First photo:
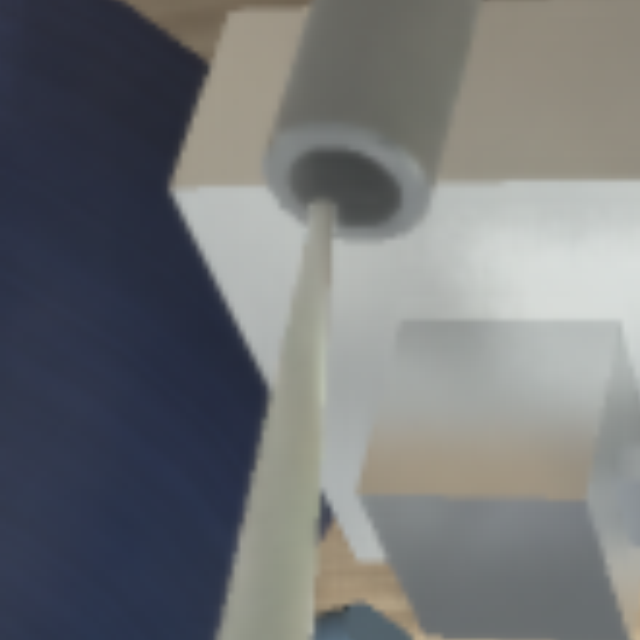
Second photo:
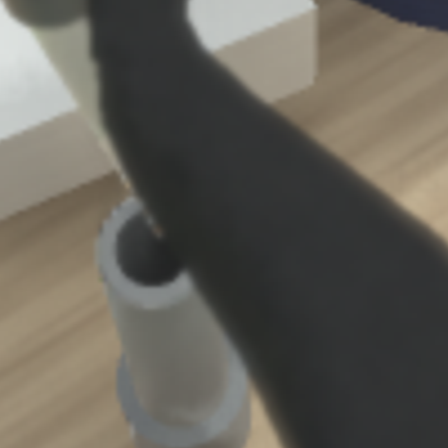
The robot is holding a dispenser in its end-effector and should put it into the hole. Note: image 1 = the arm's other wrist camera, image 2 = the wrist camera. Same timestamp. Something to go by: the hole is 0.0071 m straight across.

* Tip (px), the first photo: x=323, y=206
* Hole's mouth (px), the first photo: x=344, y=188
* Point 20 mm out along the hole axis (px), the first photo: x=268, y=456
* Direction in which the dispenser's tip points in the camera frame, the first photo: [0.08, -0.92, 0.39]
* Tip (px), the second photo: x=165, y=231
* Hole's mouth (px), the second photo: x=153, y=247
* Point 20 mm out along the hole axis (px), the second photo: x=135, y=159
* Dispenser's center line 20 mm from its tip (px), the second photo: x=118, y=124
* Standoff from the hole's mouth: 0.8 mm
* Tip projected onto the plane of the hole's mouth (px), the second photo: x=165, y=234
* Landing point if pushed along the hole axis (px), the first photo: x=326, y=196
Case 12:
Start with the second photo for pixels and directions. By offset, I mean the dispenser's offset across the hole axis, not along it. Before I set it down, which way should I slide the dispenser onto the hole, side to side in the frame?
Left
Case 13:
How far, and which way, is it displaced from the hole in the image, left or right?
1.3 mm right
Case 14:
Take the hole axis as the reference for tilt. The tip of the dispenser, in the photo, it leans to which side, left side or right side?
right
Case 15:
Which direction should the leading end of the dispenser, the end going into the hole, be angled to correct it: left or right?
left
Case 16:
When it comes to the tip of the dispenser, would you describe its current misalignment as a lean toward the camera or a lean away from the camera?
Toward
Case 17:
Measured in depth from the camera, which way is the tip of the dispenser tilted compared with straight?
Toward the camera
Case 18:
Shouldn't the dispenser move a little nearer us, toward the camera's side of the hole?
Yes
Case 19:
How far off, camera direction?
0.9 mm too far from the camera.
